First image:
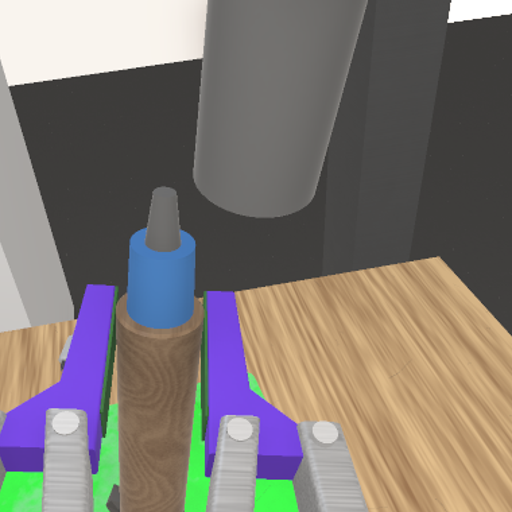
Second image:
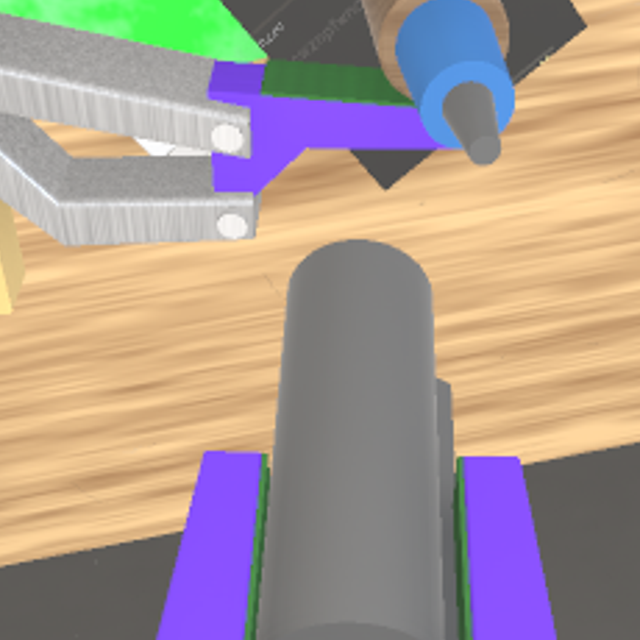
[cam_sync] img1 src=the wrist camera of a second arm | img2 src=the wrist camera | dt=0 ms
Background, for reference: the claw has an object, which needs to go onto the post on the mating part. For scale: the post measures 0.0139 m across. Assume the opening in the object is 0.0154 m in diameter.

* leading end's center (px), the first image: [254, 180]
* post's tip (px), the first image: [164, 192]
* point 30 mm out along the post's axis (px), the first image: [172, 1]
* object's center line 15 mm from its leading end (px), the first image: [272, 79]
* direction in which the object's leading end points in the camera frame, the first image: [-0.09, 0.65, 0.75]
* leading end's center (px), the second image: [360, 298]
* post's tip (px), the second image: [485, 151]
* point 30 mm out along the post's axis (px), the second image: [543, 305]
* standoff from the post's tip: 11 mm
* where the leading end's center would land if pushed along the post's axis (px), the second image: [348, 244]
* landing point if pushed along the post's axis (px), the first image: [245, 244]

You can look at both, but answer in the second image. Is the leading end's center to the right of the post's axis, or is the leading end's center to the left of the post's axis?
left

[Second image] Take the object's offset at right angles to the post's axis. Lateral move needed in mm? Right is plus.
20 mm

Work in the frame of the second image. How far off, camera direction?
7 mm too far from the camera.

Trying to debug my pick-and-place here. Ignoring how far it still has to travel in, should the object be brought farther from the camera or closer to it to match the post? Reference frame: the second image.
Closer

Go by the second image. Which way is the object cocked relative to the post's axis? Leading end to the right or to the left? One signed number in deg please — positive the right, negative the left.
9

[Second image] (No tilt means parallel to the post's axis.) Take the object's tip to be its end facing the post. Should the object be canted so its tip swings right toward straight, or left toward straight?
Left
